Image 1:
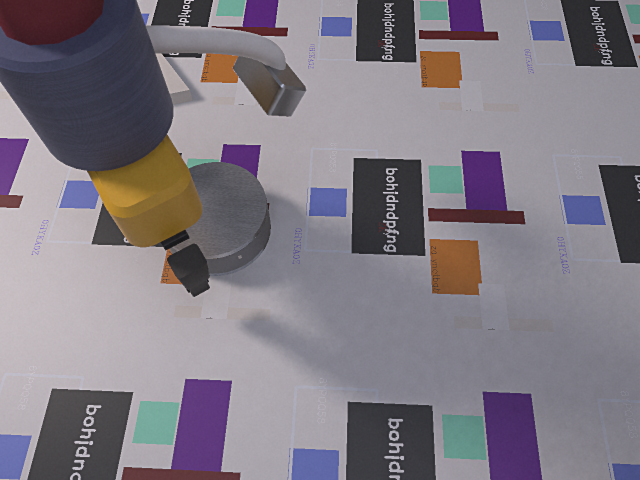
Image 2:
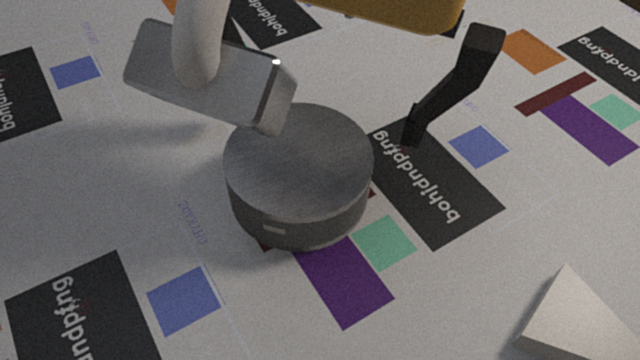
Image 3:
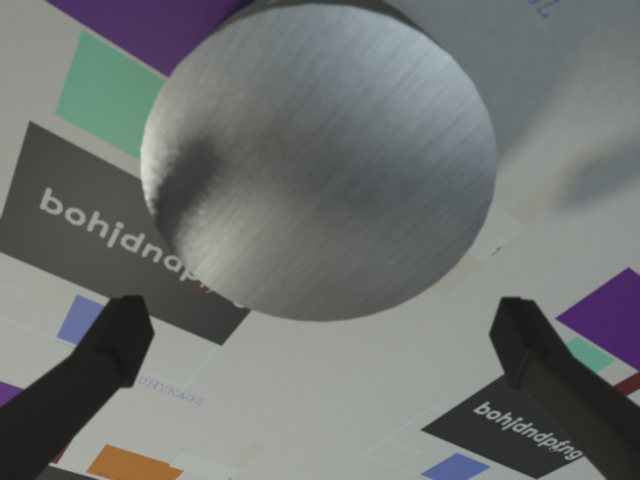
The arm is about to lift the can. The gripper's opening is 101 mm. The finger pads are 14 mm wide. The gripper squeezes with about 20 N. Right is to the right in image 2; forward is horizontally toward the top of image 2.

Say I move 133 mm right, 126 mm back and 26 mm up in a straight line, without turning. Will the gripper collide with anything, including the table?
No.
